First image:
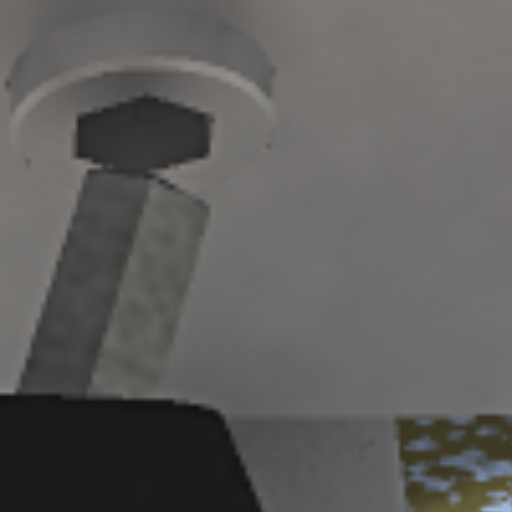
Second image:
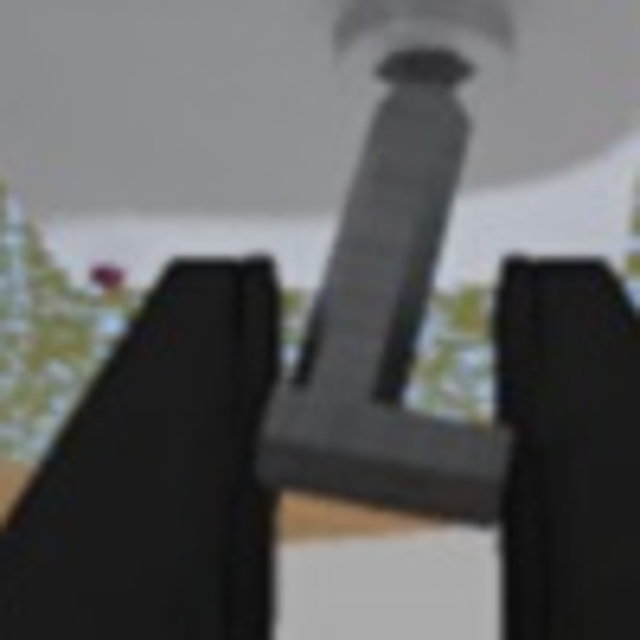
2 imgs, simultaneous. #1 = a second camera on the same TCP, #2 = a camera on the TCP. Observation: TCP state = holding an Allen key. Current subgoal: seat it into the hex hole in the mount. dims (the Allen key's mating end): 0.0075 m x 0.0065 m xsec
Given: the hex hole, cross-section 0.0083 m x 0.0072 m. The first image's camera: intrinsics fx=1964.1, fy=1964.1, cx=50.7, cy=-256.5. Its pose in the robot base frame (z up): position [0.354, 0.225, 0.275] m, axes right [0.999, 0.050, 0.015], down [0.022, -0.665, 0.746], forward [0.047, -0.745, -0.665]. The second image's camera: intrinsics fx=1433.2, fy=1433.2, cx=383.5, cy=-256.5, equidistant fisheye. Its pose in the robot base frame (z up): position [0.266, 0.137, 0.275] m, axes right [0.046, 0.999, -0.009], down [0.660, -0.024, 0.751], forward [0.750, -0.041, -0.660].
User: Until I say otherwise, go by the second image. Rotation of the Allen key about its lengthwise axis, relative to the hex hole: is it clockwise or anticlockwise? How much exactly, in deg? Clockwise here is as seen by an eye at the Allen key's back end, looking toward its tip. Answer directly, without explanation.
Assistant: Clockwise, 5 degrees
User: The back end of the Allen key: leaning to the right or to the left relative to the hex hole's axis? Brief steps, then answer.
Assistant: Tip at [425, 110]
30 mm back along its center line: [332, 442]
If it were straight, that would be at [426, 501]
The difference has a component of 90.9 px to the left
At about 15.73 px/mm, that's 90.9 / 15.73 = 5.8 mm
Its back end leans asin(5.8 / 30) = 11° that way, so its tip points to the right
Final answer: Left
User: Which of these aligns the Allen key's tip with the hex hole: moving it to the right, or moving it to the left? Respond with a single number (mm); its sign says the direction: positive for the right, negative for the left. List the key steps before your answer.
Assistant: Tip at [425, 110], hex hole at [425, 71]
Gap along the axis ≈ 3.3 mm
Pushed straight in, it lands at [425, 71]
Its miss has a component of 0.0 px to the right
Scale that way ≈ 13.06 px/mm
Offset = 0.0 / 13.06 = 0.0 mm
Final answer: 0.0
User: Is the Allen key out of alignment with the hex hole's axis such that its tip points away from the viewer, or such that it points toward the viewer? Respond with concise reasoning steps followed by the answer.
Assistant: If it were straight, the Allen key would be seen about 63° from end-on
It's seen about 46° from end-on
Its back end leans 63 - 46 = 17° toward the viewer, so its tip points away from the viewer
Final answer: Away
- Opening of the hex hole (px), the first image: [143, 136]
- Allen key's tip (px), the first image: [147, 193]
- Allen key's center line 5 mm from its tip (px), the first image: [119, 286]
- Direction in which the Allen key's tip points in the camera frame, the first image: [0.31, -0.81, 0.50]
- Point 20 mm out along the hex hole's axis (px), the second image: [426, 318]
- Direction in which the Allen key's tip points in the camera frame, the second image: [0.21, -0.50, 0.84]
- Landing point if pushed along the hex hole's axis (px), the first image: [144, 136]
